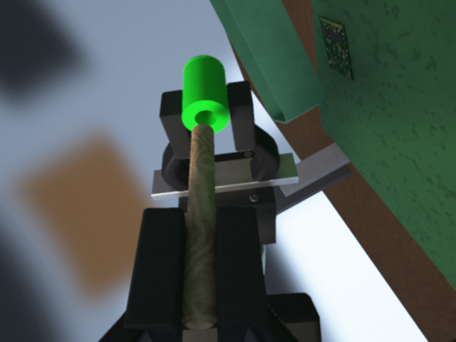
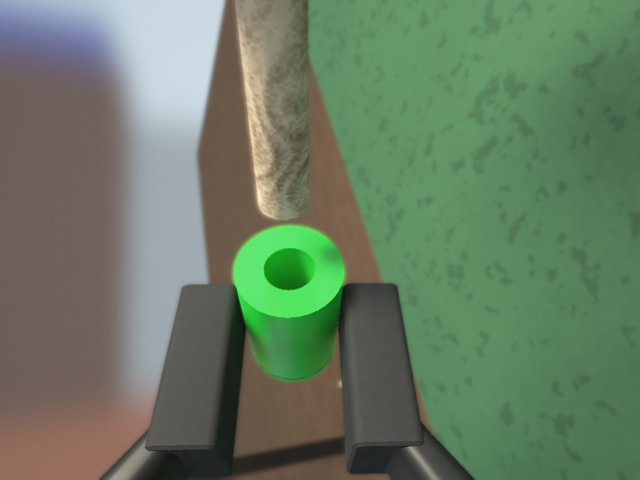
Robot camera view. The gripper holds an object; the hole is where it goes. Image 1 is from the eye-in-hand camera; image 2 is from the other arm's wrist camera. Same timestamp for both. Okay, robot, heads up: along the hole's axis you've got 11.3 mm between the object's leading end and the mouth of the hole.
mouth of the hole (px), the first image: [205, 118]
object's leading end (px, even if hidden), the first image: [203, 130]
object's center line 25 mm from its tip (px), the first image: [202, 178]
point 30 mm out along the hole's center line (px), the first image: [207, 176]
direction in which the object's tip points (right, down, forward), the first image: [-0.04, -0.74, 0.67]
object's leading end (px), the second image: [284, 207]
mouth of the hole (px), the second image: [289, 268]
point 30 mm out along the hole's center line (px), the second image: [281, 137]
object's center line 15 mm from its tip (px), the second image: [279, 129]
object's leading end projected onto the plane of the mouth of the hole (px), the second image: [287, 247]
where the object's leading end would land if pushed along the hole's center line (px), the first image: [202, 110]
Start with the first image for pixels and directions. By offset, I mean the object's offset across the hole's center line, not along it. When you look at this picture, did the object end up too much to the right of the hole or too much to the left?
left
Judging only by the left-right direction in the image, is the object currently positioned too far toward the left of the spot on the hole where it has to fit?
Yes
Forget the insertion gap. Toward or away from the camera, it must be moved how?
Away from the camera
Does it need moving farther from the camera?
Yes.
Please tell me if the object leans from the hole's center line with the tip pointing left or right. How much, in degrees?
2° right
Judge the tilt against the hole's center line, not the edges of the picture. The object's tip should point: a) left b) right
a
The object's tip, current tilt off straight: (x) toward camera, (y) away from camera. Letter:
y
